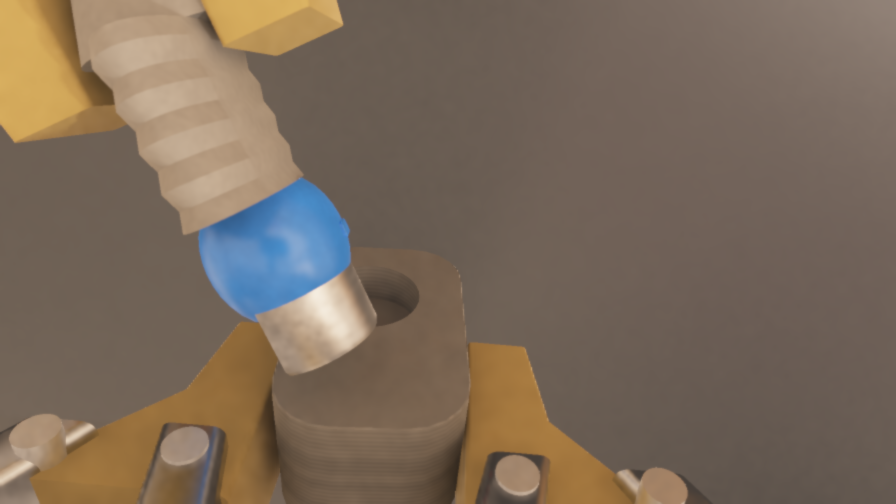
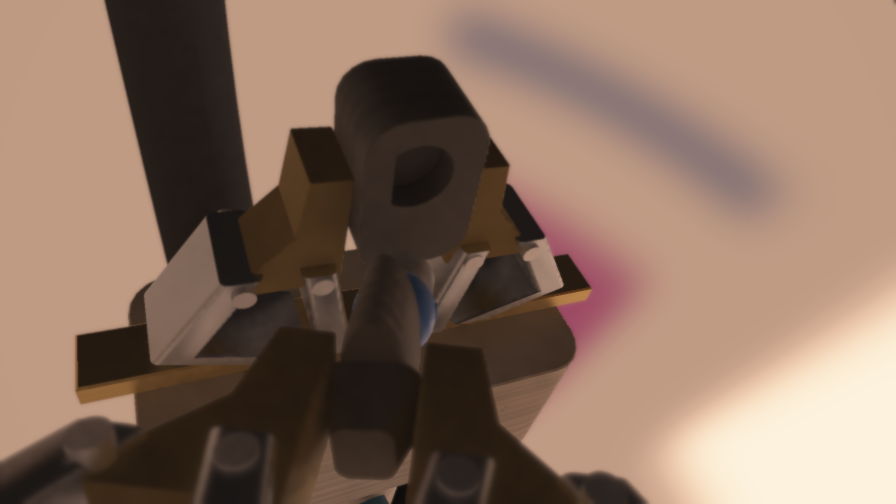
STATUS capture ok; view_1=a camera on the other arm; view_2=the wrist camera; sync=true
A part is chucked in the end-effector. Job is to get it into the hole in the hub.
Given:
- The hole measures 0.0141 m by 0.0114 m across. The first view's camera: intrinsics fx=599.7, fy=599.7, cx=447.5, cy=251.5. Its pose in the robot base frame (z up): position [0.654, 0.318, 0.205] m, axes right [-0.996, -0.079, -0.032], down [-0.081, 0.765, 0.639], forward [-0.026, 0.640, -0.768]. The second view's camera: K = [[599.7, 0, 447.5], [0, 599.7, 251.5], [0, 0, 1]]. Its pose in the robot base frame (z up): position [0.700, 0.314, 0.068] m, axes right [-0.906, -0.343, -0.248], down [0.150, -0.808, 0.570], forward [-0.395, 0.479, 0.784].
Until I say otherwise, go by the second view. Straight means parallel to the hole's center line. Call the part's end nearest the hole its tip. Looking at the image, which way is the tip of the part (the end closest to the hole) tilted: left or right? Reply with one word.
right

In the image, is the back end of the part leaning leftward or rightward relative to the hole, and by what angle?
Leftward, 17°

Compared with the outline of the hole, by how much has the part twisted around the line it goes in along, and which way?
Anticlockwise, 6°.

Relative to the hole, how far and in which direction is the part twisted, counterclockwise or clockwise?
It's twisted 6° counterclockwise.

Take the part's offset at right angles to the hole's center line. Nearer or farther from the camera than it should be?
farther

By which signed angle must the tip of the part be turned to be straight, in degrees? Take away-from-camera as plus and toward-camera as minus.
-28°

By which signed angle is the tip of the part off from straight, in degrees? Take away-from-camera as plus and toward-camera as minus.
+28°
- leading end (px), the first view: [326, 344]
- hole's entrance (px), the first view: [369, 294]
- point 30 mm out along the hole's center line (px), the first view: [372, 80]
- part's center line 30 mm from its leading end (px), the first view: [189, 75]
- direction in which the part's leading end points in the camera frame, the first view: [0.39, 0.89, 0.24]
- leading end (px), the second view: [402, 276]
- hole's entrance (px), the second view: [416, 177]
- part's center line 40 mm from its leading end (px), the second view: [366, 441]
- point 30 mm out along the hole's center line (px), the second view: [487, 312]
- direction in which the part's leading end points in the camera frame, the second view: [0.05, -0.51, 0.86]
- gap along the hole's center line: 7 mm
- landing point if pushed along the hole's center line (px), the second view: [390, 250]
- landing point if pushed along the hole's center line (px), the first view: [327, 390]
